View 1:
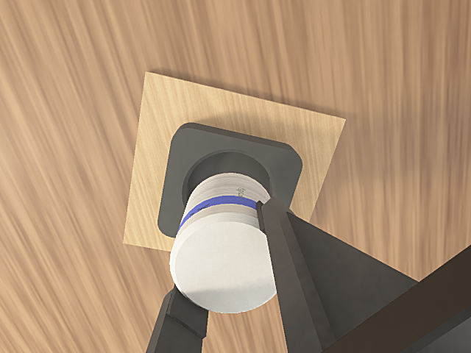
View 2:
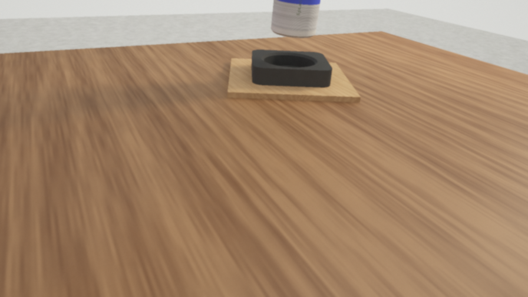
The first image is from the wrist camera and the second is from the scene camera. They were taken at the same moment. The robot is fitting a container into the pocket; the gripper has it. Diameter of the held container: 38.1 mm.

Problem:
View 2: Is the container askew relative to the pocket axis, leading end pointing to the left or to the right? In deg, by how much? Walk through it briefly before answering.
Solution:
Leading end at (292, 33)
20 mm back along its center line: (295, 8)
If it were straight, that would be at (294, 8)
The difference has a component of 0.9 px to the right
At about 1.21 px/mm, that's 0.9 / 1.21 = 0.7 mm
Its tail end leans asin(0.7 / 20) = 2° that way, so its leading end points to the left
Answer: 2 deg left
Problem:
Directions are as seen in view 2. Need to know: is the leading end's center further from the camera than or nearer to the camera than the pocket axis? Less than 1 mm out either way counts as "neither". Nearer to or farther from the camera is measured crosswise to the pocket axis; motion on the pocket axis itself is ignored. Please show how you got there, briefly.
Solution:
View 2: leading end at (292, 33), pocket at (289, 59)
View 1: leading end at (230, 212), pocket at (229, 195)
Let g be the gap along the axis, d the offset away from view 2's camera, and s the offset to the right in view 2
s ≈ 1.1 mm
In view 2 it looks 21.8 mm out along the axis: 0.97 g + 0.25 d = 21.8
In view 1 it looks 7.5 mm out along the axis: 0.41 g + 0.84 d - 0.36 s = 7.5
Solving: g = 22.9 mm, d = -1.8 mm
Answer: Nearer
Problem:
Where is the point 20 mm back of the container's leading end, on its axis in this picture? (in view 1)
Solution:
(229, 235)
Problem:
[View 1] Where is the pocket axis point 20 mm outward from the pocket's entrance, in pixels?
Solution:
(230, 212)
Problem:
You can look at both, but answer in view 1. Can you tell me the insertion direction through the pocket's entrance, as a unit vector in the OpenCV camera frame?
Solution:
[-0.03, -0.34, 0.94]
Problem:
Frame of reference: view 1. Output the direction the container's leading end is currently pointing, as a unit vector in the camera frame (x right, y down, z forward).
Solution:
[0.00, -0.32, 0.95]
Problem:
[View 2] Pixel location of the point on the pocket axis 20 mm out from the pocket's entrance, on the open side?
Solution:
(291, 36)
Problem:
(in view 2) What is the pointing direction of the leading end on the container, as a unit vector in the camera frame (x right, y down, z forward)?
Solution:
[-0.09, 0.88, 0.47]
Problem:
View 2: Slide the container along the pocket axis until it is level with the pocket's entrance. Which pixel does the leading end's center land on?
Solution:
(290, 60)
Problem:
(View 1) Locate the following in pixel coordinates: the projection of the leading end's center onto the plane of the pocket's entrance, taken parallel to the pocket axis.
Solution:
(228, 191)
